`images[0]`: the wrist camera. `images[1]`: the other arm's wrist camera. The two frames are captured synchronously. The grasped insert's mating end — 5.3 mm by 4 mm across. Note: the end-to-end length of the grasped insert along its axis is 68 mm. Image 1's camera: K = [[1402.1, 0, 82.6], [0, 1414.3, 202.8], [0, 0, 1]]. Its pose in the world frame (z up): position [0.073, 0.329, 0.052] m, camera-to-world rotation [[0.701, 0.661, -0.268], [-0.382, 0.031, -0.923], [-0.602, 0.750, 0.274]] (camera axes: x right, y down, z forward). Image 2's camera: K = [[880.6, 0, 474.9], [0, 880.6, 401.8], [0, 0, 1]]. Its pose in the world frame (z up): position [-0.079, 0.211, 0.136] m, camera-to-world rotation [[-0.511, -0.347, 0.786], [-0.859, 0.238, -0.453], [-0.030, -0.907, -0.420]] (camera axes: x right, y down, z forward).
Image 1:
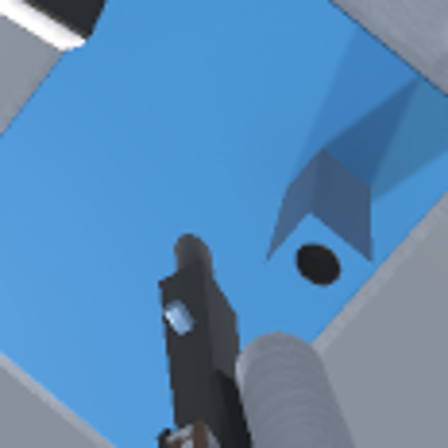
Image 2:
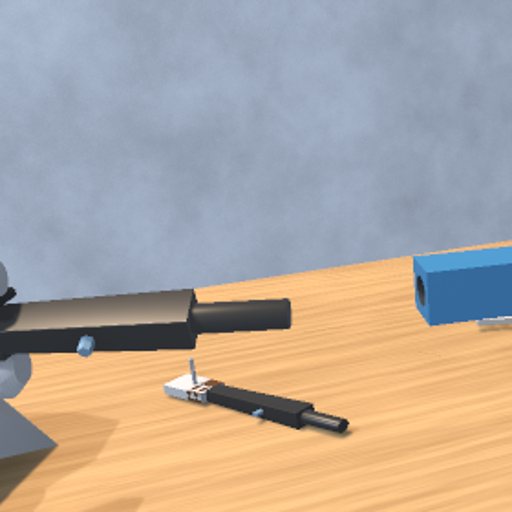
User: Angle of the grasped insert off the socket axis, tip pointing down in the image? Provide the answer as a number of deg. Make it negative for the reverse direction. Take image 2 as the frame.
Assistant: 4
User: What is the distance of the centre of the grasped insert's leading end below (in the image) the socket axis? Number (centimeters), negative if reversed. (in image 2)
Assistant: 0.12
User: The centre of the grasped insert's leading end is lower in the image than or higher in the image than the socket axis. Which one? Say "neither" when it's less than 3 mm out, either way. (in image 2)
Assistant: neither
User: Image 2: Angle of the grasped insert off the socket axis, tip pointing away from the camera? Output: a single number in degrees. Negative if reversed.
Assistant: -11
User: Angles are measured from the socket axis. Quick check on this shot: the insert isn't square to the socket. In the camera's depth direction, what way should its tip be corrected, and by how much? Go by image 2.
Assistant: Away from the camera, 11°
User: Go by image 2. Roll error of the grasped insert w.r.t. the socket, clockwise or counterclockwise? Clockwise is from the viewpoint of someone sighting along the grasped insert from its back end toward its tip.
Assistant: clockwise
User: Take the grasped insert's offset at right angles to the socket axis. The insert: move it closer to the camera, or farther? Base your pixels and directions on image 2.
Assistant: Farther
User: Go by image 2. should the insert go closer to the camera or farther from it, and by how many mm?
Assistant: farther from the camera, 15.2 mm
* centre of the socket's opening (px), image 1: x=317, y=264
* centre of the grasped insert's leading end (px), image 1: x=192, y=253
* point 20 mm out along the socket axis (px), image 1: x=312, y=304
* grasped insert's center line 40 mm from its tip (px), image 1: x=209, y=411
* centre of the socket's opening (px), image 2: x=421, y=290
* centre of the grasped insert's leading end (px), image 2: x=289, y=313
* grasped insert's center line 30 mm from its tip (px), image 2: x=81, y=325
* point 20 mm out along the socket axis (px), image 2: x=302, y=304
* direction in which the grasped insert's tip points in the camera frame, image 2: [1.00, -0.06, 0.06]
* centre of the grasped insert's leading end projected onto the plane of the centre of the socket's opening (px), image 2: x=441, y=295
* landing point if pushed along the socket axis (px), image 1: x=213, y=212
